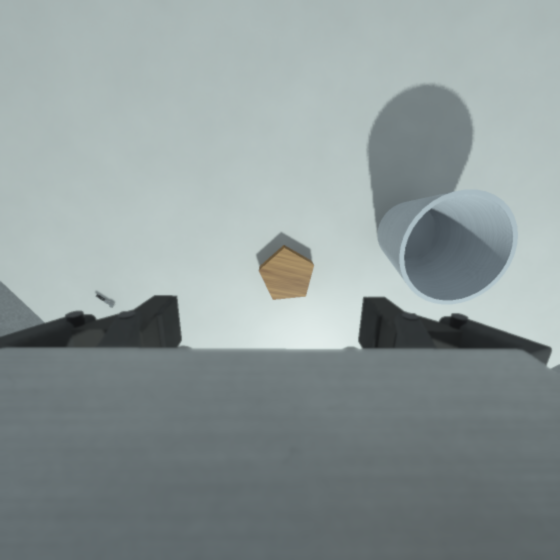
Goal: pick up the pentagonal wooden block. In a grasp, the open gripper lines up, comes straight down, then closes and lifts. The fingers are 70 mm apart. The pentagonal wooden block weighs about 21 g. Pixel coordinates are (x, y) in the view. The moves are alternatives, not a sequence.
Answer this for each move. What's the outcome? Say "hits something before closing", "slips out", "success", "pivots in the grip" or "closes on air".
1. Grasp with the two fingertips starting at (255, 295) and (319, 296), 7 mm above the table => success
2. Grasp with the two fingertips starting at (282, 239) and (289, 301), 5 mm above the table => success
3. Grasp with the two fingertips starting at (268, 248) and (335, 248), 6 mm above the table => hits something before closing
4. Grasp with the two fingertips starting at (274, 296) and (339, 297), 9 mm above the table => hits something before closing
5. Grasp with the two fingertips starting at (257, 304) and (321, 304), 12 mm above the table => slips out
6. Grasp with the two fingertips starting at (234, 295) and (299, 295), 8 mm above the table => hits something before closing
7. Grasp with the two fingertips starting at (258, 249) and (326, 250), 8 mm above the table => slips out
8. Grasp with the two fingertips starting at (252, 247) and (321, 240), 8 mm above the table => slips out
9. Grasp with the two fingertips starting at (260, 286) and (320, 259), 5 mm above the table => success
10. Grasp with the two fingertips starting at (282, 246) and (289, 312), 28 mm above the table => closes on air
